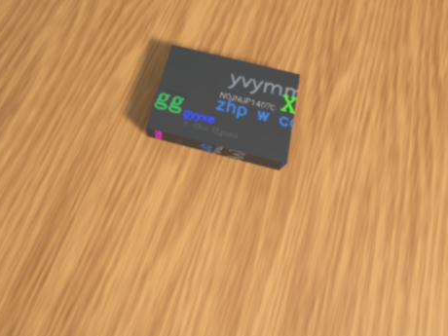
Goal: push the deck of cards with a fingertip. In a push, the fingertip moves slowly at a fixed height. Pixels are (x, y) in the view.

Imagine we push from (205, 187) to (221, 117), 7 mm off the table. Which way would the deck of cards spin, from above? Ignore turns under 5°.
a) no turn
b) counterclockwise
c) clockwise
a

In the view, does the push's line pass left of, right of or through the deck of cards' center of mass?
Through it

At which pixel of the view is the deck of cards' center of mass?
(223, 105)

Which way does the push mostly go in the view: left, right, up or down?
up
